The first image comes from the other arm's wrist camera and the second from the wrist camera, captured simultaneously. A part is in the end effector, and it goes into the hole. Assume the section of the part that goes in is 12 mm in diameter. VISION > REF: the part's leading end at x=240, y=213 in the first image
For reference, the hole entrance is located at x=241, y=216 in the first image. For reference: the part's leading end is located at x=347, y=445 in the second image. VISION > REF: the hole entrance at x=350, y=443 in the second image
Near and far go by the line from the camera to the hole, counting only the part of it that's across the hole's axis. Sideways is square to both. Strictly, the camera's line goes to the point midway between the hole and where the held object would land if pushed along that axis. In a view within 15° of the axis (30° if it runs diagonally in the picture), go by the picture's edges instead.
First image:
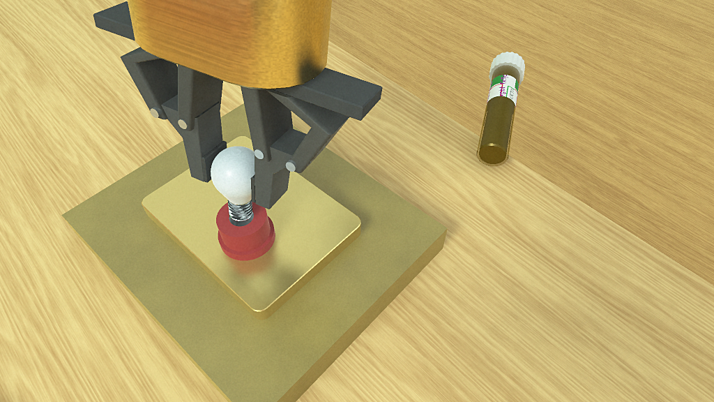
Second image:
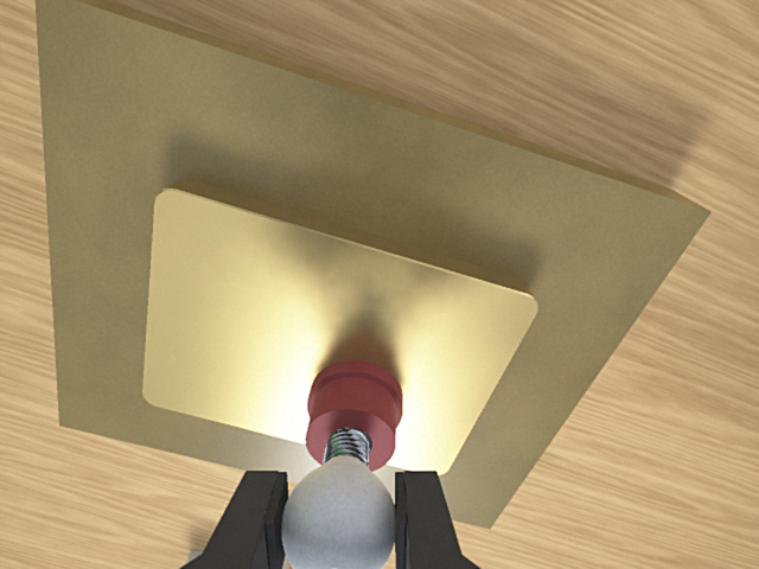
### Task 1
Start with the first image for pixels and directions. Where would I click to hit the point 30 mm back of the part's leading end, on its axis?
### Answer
x=238, y=167
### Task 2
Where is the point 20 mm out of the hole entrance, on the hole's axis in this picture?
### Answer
x=233, y=191
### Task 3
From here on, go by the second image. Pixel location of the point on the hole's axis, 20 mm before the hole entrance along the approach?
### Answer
x=341, y=508
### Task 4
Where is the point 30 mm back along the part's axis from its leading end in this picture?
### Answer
x=338, y=534
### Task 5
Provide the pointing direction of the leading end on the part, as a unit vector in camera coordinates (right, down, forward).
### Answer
[0.00, -0.31, 0.95]
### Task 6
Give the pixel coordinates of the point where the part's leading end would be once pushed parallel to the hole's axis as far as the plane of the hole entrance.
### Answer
x=348, y=441
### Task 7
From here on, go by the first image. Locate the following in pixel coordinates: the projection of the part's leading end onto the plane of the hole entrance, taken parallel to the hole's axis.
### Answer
x=241, y=215
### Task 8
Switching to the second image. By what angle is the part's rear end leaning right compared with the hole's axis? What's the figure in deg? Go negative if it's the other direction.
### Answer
1.3
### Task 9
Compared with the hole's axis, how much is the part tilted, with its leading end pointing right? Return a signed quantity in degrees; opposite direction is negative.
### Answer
-1.3
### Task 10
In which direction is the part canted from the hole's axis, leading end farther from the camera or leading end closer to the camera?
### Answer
farther
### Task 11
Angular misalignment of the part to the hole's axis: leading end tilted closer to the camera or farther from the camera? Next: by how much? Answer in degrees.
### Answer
farther, 11.0°
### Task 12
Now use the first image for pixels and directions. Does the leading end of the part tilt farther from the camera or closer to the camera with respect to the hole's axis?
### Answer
closer
